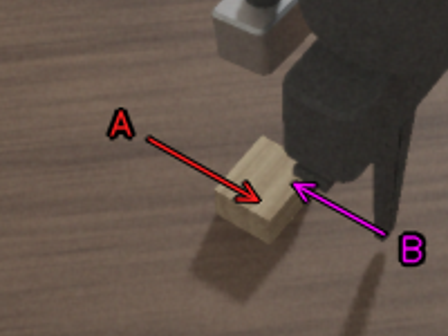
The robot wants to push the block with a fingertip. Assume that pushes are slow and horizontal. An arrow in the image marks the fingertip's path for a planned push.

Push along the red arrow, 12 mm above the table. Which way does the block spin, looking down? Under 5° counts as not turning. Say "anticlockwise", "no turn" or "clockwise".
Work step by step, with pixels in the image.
The push goes from [149, 139] to [256, 200].
In the image, it goes mostly right.
The center of mass is at [266, 189]. Projected to the push's height, it's at [265, 184].
The push's line passes below the center of mass.
Pushing right, below the center of mass, turns it counterclockwise.
Answer: anticlockwise
